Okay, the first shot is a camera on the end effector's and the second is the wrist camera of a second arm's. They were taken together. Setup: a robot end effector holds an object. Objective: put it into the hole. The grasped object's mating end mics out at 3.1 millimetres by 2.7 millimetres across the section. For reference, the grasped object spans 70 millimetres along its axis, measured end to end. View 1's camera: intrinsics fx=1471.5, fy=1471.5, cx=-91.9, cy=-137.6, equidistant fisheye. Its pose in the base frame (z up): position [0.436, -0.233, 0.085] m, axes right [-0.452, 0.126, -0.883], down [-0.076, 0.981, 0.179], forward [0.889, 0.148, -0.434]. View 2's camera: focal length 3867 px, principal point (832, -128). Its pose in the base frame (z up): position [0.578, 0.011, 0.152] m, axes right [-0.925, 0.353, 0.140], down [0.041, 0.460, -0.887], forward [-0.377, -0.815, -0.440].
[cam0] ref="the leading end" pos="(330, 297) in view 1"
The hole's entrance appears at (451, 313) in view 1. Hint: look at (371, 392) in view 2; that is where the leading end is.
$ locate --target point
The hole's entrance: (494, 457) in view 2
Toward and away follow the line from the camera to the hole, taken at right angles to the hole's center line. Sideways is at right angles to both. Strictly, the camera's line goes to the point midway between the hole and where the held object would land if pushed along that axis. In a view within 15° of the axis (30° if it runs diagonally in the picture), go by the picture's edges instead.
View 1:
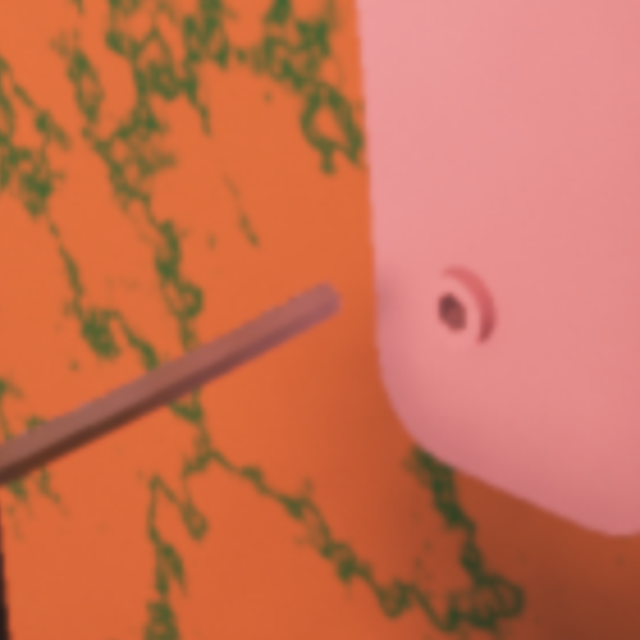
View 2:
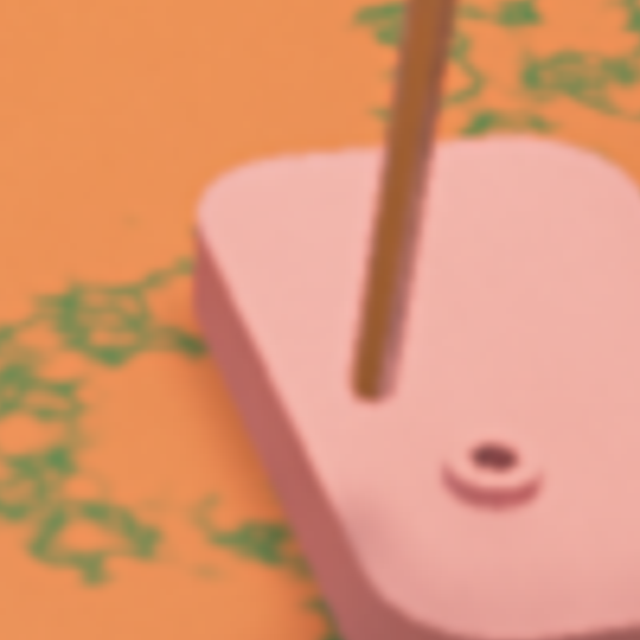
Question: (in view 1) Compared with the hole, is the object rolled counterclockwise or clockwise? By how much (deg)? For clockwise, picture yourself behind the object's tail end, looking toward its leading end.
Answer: Hard to tell from this view: probably between 35° clockwise and 6° counterclockwise. I'd look again from closer, or from another side.
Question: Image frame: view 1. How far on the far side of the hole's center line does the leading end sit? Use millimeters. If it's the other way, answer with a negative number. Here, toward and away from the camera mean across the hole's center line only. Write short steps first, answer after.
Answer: View 1: leading end at (330, 297), hole at (451, 313)
View 2: leading end at (371, 392), hole at (494, 457)
Let g be the gap along the axis, d the offset away from view 1's camera, and s the offset downward in view 1
s ≈ -5.5 mm
In view 1 it looks 8.0 mm out along the axis: 0.76 g + 0.65 d + 0.02 s = 8.0
In view 2 it looks 3.1 mm out along the axis: 0.82 g - 0.48 d - 0.32 s = 3.1
Solving: g = 5.3 mm, d = 6.3 mm
Final answer: 6.3
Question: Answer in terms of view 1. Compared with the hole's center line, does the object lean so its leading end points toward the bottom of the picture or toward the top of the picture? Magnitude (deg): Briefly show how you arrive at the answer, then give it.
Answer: Leading end at (330, 297)
20 mm back along its center line: (131, 402)
If it were straight, that would be at (126, 387)
The difference has a component of 15.3 px toward the bottom of the picture
At about 13.45 px/mm, that's 15.3 / 13.45 = 1.1 mm
Its tail end leans asin(1.1 / 20) = 3° that way, so its leading end points toward the top of the picture
Final answer: 3° up
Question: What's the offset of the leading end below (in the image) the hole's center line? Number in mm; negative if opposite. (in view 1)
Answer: -5.5
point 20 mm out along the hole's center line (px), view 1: (255, 411)
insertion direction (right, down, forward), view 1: [0.88, -0.18, 0.43]
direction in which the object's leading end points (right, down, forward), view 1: [0.86, -0.23, 0.45]
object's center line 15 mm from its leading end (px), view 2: (402, 192)
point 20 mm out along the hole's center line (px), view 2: (527, 186)
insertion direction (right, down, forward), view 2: [-0.14, 0.89, 0.44]
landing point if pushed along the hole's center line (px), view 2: (363, 462)
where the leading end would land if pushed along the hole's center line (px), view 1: (378, 274)
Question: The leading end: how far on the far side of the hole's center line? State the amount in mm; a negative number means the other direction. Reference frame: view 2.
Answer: -2.0
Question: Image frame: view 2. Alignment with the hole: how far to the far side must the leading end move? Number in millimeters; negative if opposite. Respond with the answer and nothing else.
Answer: 2.0
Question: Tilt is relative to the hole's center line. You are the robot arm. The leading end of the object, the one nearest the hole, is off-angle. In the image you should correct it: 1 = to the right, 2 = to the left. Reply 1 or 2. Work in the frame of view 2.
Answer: 1
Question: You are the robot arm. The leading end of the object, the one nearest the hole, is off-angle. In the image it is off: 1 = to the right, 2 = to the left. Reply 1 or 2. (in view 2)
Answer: 2
